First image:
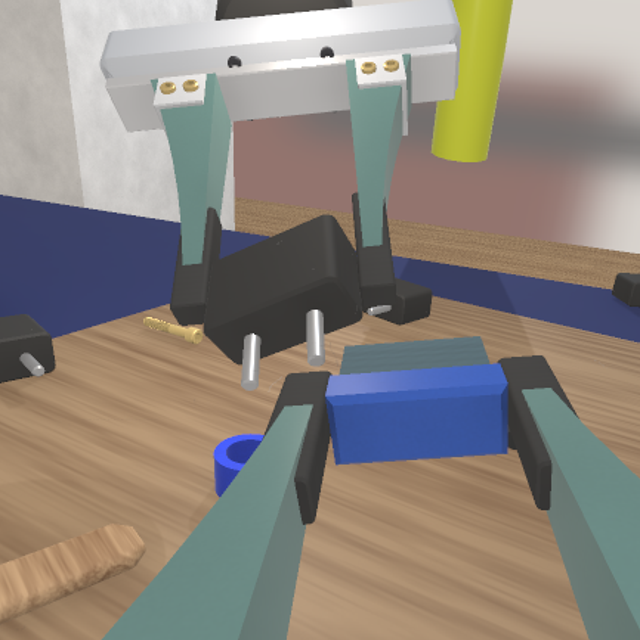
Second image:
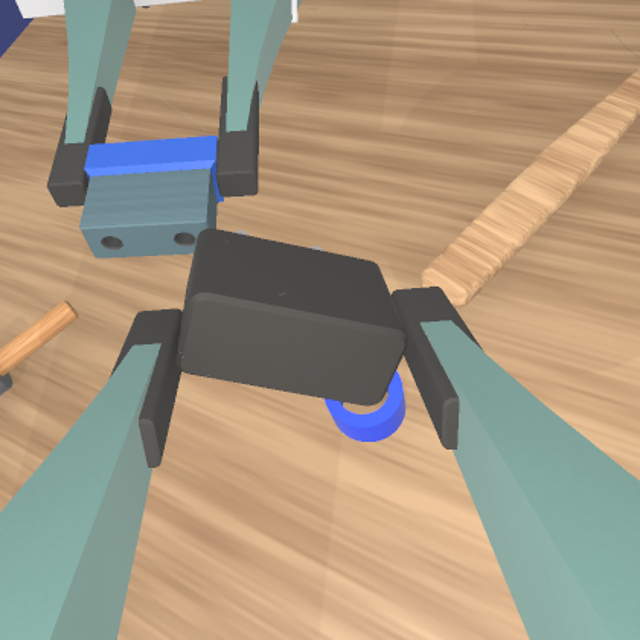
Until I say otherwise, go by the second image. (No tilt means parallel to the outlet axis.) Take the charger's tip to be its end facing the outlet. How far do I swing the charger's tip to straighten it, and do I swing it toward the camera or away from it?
26°, toward the camera

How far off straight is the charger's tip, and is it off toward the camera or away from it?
26°, away from the camera

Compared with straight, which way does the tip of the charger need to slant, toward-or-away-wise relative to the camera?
Toward the camera

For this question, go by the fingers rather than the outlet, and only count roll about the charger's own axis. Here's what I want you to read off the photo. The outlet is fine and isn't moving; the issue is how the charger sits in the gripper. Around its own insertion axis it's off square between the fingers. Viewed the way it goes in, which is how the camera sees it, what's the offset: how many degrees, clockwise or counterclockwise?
19 degrees clockwise

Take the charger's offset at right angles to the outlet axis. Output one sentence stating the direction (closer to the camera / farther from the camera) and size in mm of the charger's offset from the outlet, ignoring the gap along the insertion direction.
The charger is 5.3 mm closer to the camera.

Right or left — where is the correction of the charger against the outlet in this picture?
Left

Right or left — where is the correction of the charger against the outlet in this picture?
Left

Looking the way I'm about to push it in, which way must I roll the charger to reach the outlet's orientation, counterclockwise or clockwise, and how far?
Counterclockwise, 19°.

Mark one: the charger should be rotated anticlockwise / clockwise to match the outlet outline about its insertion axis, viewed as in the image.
anticlockwise
